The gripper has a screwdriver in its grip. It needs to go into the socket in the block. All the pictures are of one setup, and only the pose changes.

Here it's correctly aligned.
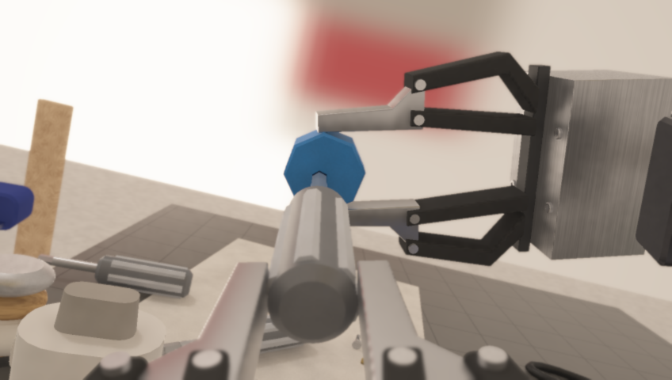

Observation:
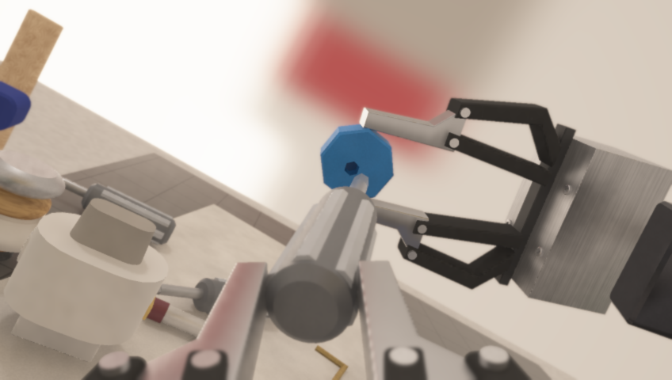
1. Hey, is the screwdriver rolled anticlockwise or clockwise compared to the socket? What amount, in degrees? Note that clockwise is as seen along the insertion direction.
Anticlockwise, 17°
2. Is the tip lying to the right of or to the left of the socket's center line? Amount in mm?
Right, 3.3 mm
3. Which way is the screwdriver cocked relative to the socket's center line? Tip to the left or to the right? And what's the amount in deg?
Right, 10°
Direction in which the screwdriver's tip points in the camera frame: [0.17, -0.30, 0.94]

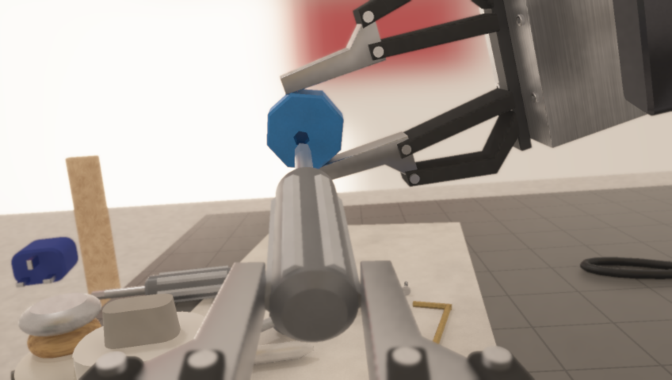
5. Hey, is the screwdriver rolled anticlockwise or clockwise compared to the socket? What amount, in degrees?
Anticlockwise, 3°
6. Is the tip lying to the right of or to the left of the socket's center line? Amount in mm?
Right, 0.8 mm
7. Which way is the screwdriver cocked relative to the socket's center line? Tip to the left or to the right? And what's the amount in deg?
Left, 3°
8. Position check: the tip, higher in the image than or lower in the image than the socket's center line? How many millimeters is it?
Lower, 2.3 mm
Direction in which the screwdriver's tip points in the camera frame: [-0.08, -0.43, 0.90]

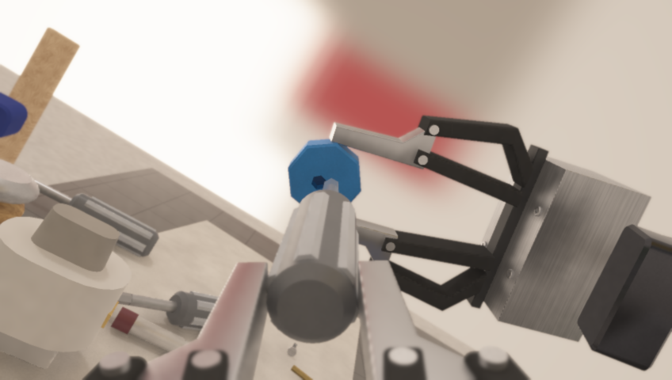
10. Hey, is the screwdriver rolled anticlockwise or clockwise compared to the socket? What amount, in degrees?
Anticlockwise, 18°
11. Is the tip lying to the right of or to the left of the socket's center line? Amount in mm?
Right, 6.4 mm
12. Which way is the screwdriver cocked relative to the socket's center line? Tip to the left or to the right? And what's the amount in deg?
Right, 1°
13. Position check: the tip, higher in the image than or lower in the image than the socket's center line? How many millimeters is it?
Higher, 2.8 mm
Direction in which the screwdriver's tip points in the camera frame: [0.04, -0.27, 0.96]

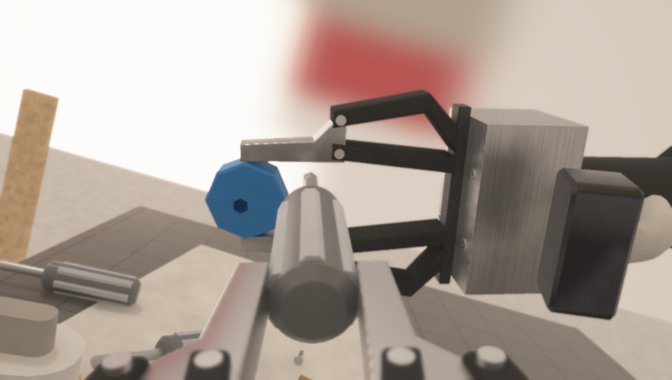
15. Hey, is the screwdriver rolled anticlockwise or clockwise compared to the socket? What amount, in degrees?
Clockwise, 5°
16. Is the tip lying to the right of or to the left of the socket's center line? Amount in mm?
Right, 25.3 mm
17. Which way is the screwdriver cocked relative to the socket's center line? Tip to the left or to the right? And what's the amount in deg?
Left, 2°
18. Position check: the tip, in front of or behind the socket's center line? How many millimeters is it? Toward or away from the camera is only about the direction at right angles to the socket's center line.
In front, 23.1 mm
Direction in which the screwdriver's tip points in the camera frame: [-0.06, -0.30, 0.95]

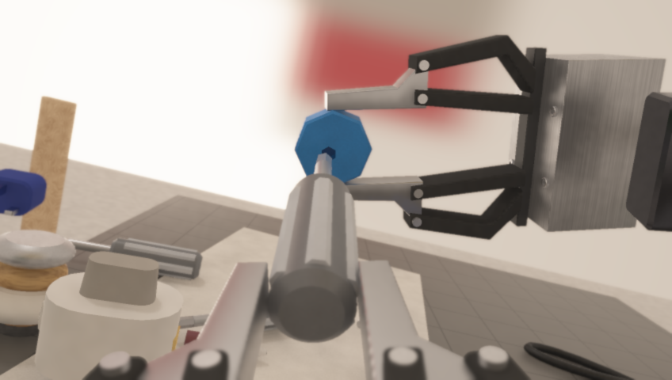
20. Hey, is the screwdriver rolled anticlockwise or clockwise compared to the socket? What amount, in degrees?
Clockwise, 16°
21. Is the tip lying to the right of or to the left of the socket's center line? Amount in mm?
Left, 2.0 mm
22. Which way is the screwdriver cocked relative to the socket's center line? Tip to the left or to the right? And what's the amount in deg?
Right, 1°
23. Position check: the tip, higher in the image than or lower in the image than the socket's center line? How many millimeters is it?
Higher, 1.9 mm
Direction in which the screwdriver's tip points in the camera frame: [0.01, -0.39, 0.92]

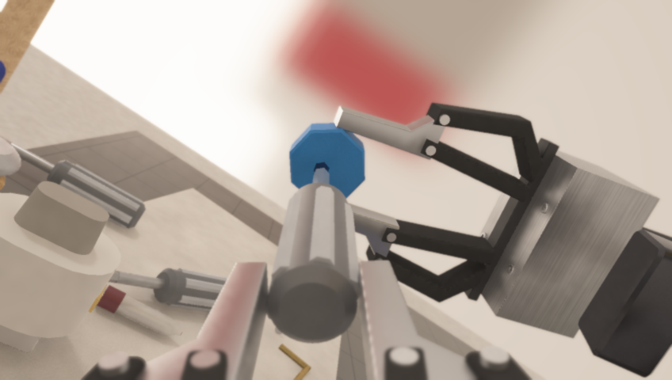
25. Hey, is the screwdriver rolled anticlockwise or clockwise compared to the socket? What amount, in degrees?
0°
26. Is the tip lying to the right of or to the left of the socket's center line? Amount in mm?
Right, 0.1 mm
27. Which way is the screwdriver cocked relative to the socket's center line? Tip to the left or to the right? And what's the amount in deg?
0°
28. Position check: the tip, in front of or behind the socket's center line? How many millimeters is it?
0.0 mm
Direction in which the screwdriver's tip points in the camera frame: [-0.01, -0.32, 0.95]

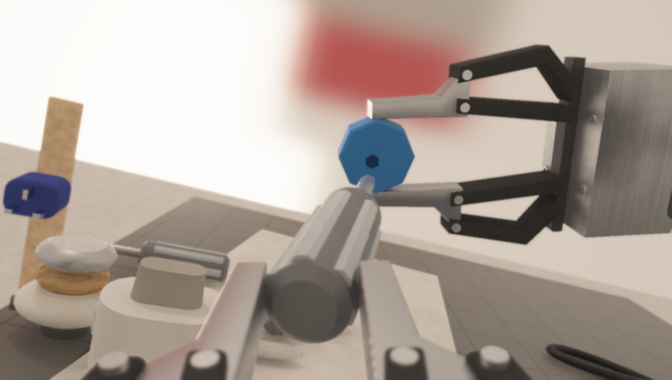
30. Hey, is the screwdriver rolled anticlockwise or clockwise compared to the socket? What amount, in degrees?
Anticlockwise, 2°
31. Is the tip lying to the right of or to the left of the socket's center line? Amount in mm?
Left, 4.4 mm
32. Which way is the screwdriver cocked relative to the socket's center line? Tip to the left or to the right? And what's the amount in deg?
Right, 12°
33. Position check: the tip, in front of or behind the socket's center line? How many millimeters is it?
Behind, 1.4 mm
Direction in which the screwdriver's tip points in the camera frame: [0.19, -0.29, 0.94]
